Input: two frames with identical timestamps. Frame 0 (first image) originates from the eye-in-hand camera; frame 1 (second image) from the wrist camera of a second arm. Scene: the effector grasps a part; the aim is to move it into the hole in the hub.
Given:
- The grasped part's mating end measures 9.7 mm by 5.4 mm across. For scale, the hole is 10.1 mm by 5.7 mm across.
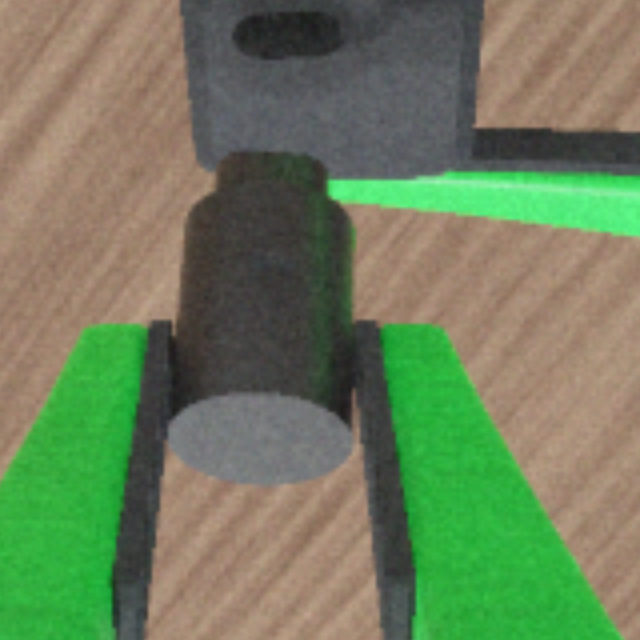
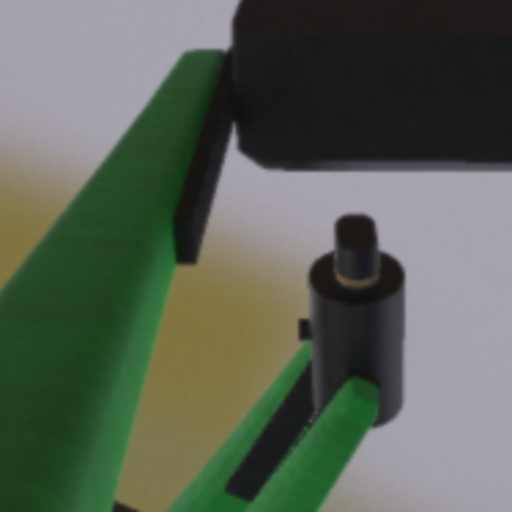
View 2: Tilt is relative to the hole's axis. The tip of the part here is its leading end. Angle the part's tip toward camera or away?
away

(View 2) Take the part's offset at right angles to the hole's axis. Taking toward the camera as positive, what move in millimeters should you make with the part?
1.6 mm
